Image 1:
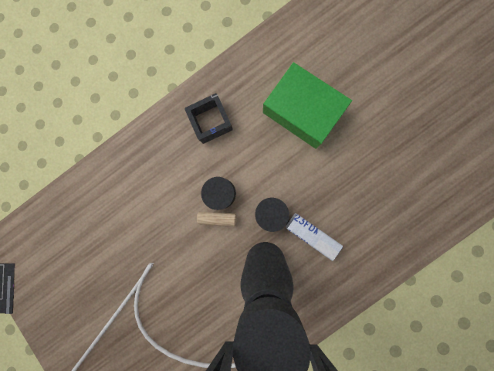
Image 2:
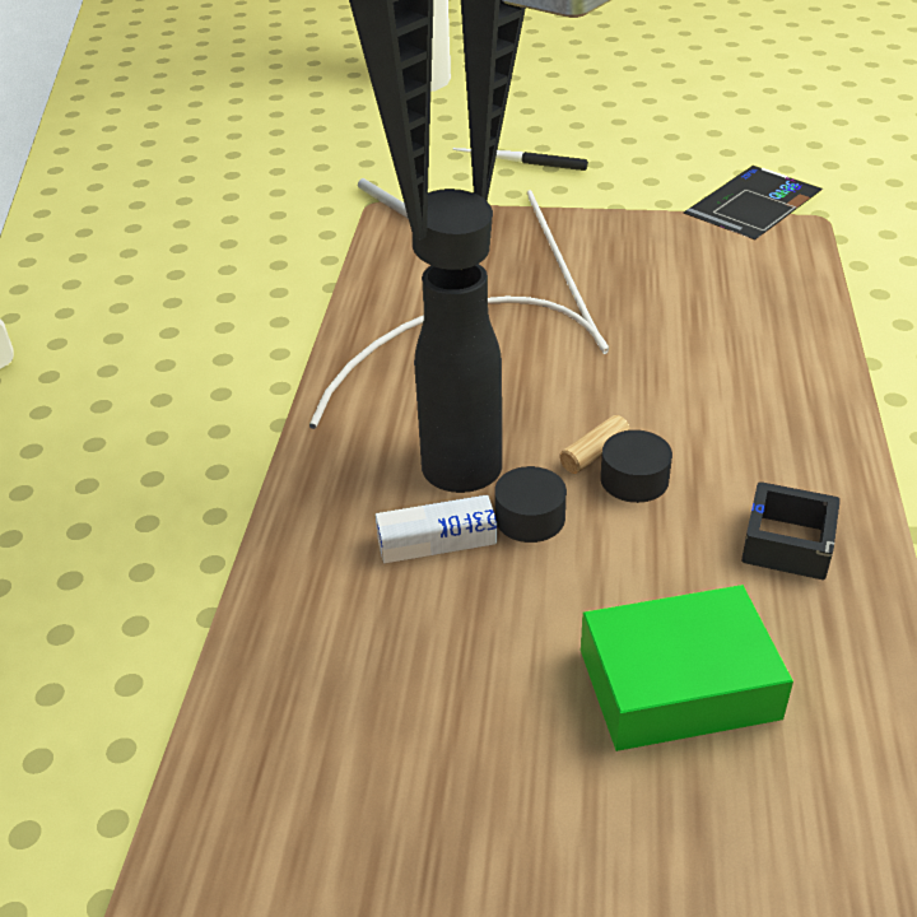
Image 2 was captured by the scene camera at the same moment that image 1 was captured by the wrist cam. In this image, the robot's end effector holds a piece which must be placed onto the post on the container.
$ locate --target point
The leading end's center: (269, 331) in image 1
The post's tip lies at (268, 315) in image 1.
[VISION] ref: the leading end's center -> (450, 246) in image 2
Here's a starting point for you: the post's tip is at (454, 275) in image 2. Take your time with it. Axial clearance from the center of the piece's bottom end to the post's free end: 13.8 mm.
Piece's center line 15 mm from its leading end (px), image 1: (270, 347)
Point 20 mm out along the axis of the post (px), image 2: (452, 234)
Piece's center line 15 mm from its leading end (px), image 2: (452, 216)
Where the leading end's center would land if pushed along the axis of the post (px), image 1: (268, 317)
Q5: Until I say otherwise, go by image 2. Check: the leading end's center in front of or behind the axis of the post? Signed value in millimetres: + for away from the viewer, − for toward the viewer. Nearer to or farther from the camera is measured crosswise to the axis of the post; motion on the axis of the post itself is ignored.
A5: 0.6
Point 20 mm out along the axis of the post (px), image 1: (269, 336)
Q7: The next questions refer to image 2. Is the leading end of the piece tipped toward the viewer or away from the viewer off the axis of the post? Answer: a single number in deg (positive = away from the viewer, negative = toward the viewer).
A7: 4.9
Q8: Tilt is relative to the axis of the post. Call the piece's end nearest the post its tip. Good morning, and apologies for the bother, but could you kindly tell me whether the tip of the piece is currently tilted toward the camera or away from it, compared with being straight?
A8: Away
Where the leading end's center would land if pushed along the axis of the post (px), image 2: (452, 274)
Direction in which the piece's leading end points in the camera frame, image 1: [0.06, 0.17, 0.98]
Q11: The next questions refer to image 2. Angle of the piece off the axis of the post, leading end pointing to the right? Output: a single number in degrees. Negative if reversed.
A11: -4.8
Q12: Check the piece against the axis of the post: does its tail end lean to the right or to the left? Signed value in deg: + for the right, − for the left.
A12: 4.8
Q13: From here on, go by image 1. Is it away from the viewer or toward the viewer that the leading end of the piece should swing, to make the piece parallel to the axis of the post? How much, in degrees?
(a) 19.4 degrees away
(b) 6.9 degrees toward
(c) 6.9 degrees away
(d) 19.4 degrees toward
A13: b
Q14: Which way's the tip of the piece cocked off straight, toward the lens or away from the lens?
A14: Away
